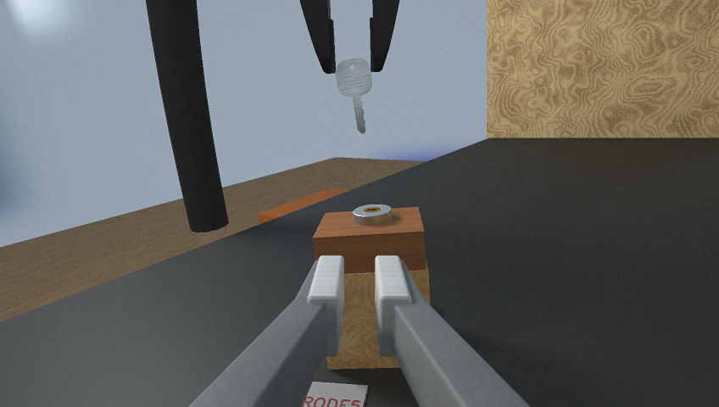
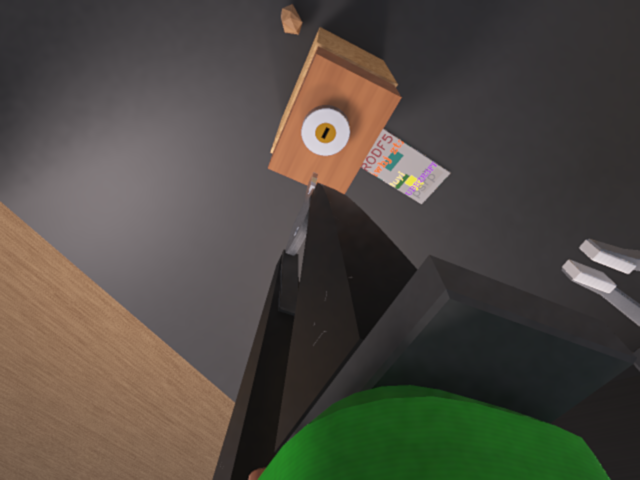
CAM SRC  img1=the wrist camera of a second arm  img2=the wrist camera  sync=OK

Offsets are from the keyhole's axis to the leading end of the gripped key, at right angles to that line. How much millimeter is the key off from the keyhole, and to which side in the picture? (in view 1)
1 mm to the left
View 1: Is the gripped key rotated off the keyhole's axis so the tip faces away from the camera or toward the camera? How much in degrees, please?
Toward, 3.4°
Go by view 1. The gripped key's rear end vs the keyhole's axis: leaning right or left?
Left
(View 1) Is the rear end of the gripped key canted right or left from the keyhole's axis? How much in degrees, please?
Left, 4.5°
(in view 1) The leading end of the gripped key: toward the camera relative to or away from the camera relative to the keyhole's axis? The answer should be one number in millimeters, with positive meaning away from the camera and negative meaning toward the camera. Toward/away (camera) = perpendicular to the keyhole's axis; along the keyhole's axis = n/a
+4
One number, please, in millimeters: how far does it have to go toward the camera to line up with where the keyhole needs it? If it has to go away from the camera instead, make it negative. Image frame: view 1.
+4 mm
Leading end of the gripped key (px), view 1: [363, 133]
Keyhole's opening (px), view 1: [372, 209]
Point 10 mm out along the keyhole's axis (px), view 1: [370, 197]
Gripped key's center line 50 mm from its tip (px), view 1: [351, 61]
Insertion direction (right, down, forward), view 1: [0.09, 0.95, 0.28]
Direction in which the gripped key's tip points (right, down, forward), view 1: [0.17, 0.96, 0.22]
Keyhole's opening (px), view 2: [325, 133]
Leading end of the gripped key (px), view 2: [314, 174]
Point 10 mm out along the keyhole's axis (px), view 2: [325, 139]
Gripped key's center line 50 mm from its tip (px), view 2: [298, 239]
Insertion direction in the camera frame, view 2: [0.05, -0.58, 0.82]
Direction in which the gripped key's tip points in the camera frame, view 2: [0.13, -0.61, 0.78]
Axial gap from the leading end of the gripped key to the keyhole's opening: 57 mm
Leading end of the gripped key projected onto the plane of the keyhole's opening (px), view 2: [317, 132]
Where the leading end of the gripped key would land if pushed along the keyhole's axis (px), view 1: [370, 208]
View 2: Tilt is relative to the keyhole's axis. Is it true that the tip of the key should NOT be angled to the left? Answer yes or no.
no
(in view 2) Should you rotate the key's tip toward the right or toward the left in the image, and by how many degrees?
Toward the left, 4.7°
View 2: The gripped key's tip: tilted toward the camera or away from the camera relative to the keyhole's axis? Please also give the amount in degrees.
Toward, 3.2°
